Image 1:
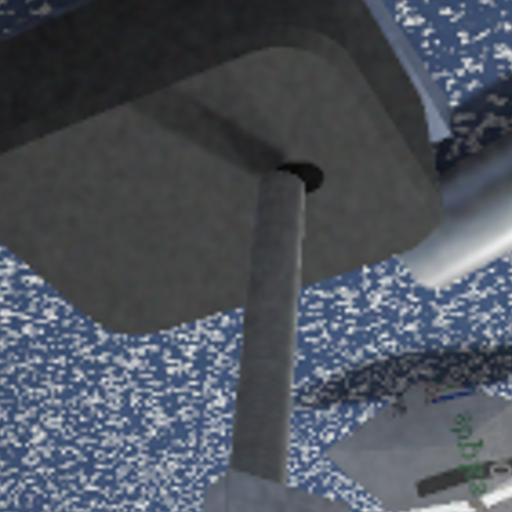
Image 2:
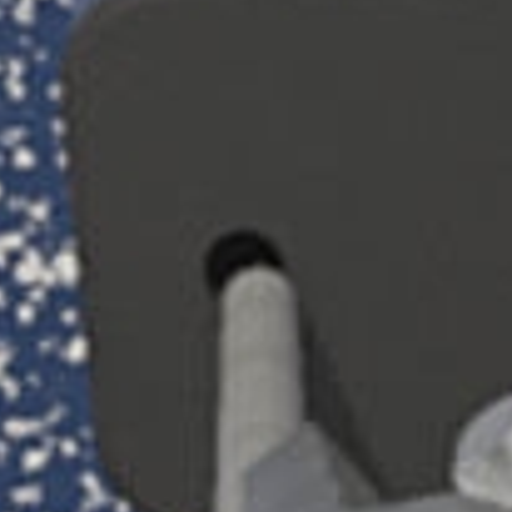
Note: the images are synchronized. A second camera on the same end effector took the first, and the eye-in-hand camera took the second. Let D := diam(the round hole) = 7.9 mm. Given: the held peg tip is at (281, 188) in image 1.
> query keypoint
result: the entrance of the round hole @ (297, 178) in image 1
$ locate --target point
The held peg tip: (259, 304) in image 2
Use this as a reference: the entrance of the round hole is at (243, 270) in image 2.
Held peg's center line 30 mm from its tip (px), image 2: (262, 433)
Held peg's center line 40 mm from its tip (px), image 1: (262, 422)

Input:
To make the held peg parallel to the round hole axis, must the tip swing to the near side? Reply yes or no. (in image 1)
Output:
Yes

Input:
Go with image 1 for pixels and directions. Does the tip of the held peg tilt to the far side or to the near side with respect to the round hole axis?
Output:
Far side
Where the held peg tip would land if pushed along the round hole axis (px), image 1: (280, 171)
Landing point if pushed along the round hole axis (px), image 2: (261, 296)
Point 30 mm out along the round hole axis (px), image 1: (309, 350)

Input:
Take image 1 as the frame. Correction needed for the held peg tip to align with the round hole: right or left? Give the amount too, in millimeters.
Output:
Right, 2 mm

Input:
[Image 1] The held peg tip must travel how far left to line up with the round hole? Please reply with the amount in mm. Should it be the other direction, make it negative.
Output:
-2

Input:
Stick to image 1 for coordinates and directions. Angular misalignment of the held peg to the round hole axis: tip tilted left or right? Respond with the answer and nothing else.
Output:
Right
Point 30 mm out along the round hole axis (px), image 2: (220, 352)
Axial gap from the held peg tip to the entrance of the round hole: 3 mm

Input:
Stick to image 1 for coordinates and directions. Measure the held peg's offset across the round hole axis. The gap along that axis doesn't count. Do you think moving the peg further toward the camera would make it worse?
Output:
Yes

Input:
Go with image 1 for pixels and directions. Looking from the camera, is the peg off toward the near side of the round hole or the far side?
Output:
Near side
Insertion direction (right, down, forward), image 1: [-0.08, -0.67, 0.73]

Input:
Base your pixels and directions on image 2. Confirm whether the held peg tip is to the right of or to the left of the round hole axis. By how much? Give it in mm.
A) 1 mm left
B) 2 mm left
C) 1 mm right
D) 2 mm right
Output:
D
